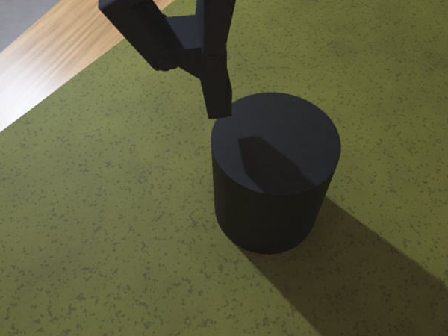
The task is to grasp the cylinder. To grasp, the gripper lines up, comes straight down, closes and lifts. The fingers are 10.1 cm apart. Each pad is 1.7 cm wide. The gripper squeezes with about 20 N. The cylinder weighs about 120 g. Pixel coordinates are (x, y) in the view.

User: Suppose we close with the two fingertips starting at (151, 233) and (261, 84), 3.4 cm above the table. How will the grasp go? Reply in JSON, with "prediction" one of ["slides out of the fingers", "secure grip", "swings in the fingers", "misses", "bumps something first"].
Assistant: {"prediction": "slides out of the fingers"}
